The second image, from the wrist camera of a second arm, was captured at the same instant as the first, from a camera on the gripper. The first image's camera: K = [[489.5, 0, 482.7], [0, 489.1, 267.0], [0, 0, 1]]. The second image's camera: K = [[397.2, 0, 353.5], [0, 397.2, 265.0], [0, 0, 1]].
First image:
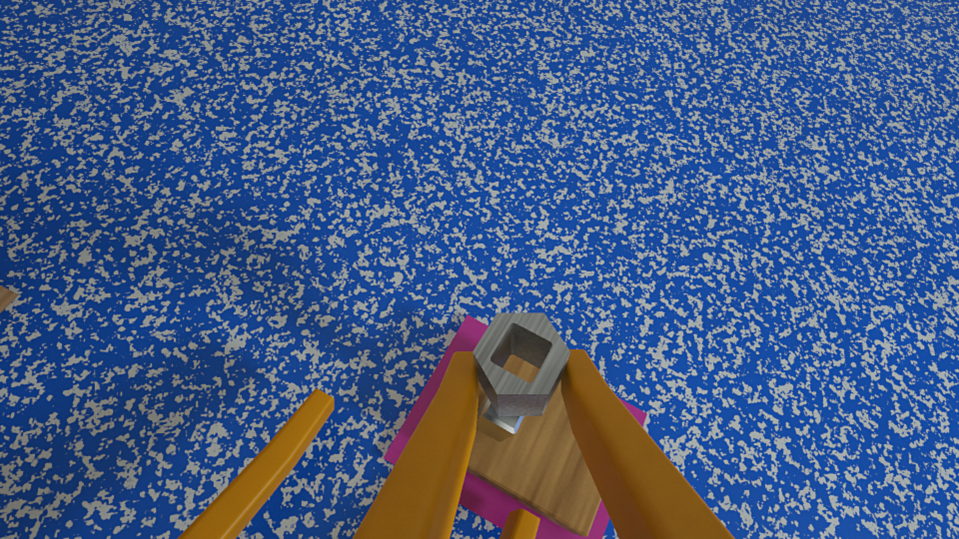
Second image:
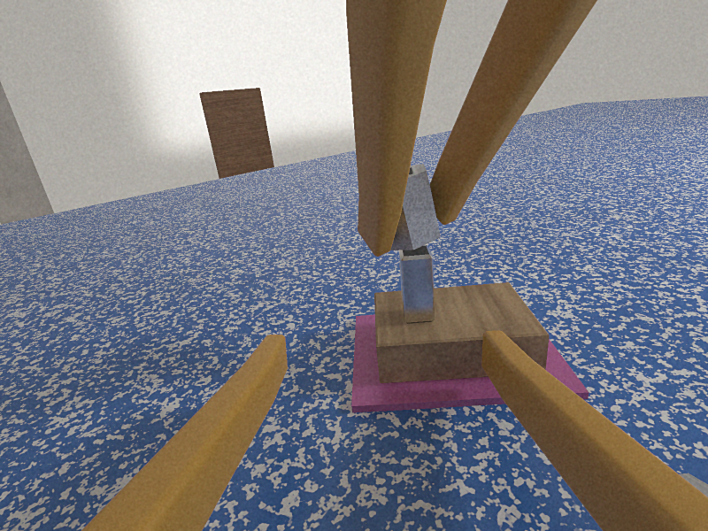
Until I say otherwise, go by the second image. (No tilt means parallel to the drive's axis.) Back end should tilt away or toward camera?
away
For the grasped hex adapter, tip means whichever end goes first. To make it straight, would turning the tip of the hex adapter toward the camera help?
Yes
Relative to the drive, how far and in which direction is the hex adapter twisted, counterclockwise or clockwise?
It's twisted 3° clockwise.
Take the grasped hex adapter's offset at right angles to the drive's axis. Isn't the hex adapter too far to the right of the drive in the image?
No
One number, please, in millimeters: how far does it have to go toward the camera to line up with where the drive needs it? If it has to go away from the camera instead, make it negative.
+8.7 mm
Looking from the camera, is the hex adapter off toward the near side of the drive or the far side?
Far side
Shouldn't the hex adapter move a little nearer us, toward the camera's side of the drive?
Yes
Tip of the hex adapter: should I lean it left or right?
Left.
